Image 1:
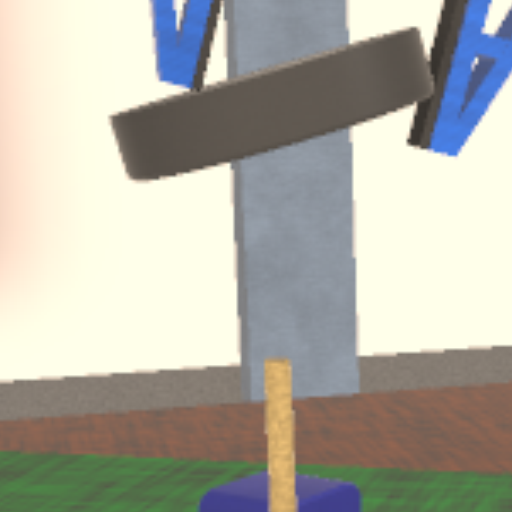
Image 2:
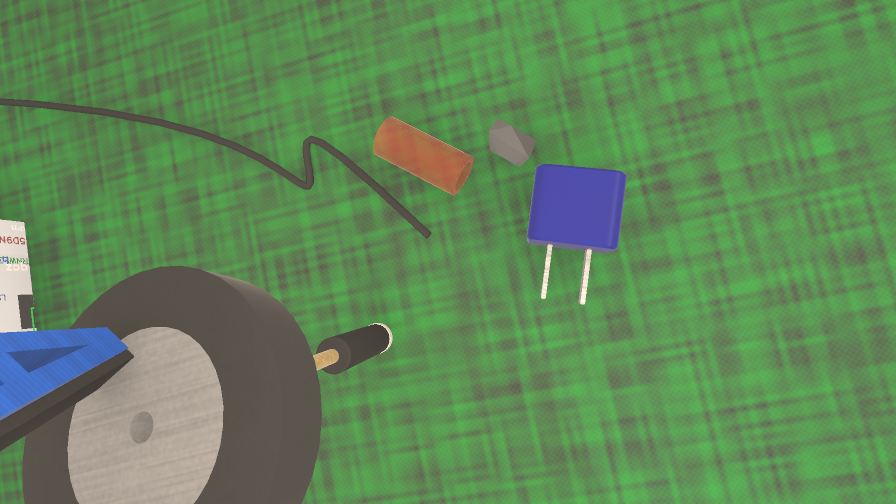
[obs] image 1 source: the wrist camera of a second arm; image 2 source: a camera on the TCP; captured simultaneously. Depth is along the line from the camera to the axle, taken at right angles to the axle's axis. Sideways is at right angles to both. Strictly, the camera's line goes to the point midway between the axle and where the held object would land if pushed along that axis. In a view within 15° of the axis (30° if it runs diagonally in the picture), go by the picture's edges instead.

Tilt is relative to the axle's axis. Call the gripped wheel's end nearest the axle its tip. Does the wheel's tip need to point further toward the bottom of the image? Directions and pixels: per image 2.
No
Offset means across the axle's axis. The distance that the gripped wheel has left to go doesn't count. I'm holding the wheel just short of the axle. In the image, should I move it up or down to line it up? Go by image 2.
up
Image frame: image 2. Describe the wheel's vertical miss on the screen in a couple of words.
Too far down
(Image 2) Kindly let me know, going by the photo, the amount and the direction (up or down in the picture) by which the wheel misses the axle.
Down, 1.8 mm
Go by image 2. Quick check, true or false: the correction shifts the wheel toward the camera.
False
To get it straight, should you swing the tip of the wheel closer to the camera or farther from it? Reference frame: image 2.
farther
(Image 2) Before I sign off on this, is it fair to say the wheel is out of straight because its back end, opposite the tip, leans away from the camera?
Yes
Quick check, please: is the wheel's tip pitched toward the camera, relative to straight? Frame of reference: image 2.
Yes
